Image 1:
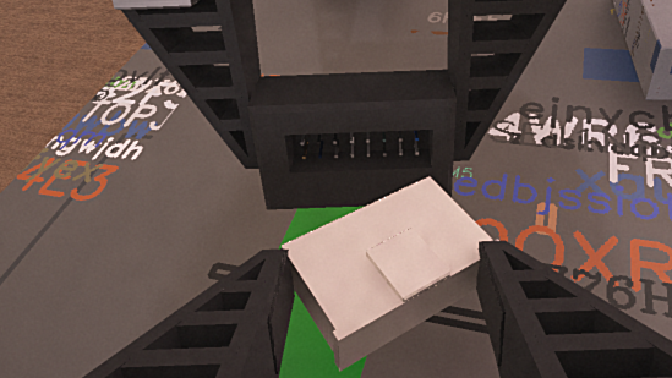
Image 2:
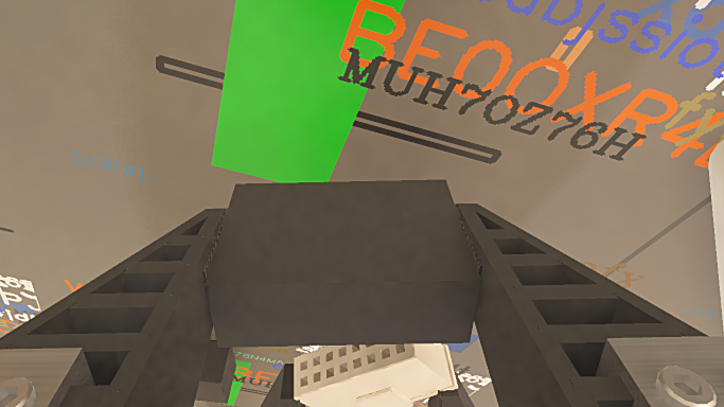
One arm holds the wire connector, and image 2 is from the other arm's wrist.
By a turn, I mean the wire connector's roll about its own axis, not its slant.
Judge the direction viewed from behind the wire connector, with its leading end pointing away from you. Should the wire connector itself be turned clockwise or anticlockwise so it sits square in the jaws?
anticlockwise
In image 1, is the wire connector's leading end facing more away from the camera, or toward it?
away
